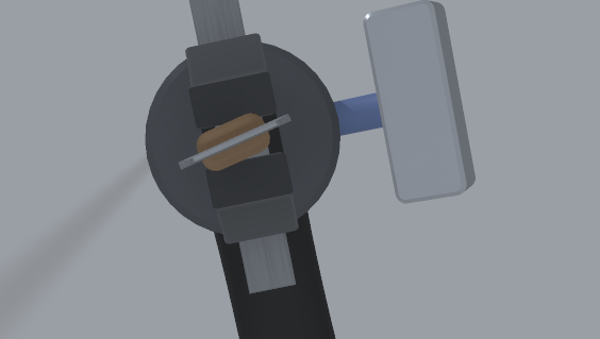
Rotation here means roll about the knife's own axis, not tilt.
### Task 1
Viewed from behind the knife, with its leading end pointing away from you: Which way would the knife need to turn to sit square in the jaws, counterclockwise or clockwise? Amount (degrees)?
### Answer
counterclockwise, 12 deg
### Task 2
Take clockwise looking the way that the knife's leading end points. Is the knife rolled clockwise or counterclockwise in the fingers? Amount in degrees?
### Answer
clockwise, 12 deg
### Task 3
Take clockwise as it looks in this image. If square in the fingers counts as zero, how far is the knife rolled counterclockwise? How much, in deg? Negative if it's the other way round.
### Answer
12
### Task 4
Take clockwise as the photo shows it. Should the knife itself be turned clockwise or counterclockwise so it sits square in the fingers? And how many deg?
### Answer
clockwise, 12 deg
